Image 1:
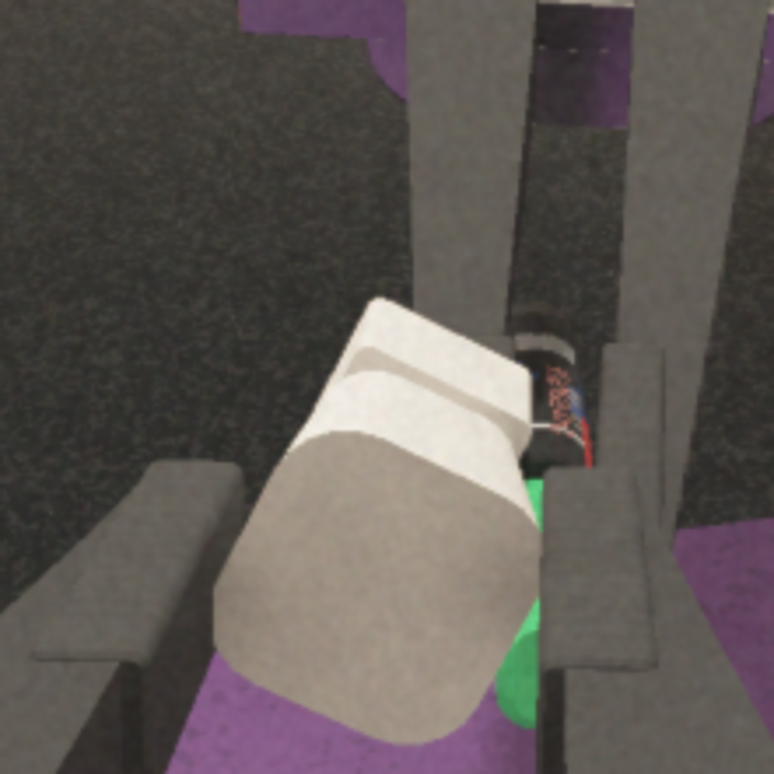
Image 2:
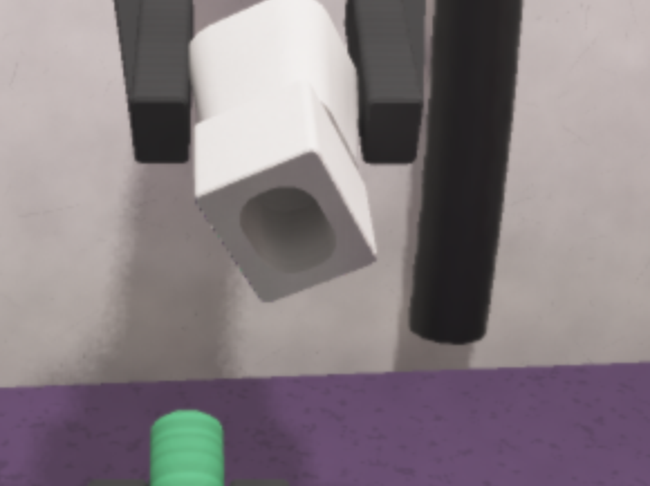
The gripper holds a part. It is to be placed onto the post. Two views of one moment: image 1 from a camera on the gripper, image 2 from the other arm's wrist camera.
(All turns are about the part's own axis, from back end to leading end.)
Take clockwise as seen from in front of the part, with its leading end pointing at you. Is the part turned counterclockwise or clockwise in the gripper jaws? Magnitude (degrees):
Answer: 27° counterclockwise

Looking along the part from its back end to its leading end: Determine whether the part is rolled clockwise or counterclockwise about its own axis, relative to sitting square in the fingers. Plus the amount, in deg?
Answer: 27° clockwise

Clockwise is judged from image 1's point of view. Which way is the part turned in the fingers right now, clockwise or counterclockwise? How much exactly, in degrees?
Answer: 27° clockwise

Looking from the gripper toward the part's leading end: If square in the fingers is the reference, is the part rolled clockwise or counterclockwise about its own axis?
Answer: Clockwise

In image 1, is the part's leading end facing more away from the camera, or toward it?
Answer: Away
